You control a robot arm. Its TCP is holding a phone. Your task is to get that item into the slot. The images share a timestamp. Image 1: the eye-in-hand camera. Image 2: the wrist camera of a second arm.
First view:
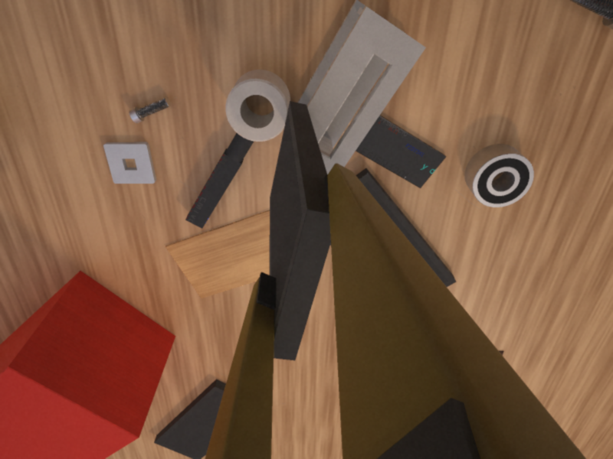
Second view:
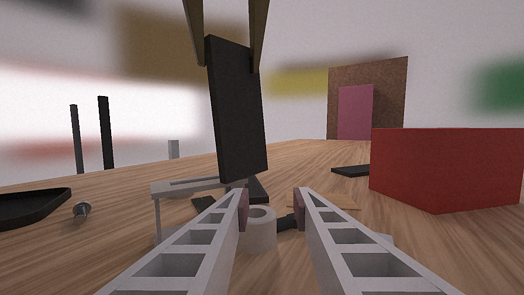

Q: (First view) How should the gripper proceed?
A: Swing the phone's rear end 5 degrees left, pivoting on its leading end. Turn it 17 degrees clockwise, as seen from its rear end. Move the phone 34 mm right and 21 mm toward the camera. Then push it straight in.

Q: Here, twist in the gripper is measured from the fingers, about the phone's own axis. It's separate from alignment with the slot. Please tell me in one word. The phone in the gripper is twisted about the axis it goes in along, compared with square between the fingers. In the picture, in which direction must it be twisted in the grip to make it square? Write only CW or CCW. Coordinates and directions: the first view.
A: CW

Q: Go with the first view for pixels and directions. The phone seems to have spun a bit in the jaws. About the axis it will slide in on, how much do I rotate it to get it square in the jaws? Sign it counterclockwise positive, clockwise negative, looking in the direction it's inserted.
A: -17°
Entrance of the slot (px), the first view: (350, 109)
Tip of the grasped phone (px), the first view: (287, 153)
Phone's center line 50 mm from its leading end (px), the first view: (290, 192)
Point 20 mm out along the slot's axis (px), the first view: (354, 121)
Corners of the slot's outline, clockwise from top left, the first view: (374, 54), (390, 65), (330, 157), (314, 149)
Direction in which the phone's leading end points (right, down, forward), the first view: [-0.07, -0.50, 0.86]
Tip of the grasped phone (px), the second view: (246, 175)
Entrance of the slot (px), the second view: (203, 179)
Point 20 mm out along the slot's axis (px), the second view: (202, 158)
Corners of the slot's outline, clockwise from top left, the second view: (169, 182), (229, 174), (232, 176), (170, 185)
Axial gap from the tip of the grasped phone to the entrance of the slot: 2 mm
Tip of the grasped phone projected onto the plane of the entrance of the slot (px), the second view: (246, 177)
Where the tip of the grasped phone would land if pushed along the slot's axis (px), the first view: (287, 151)
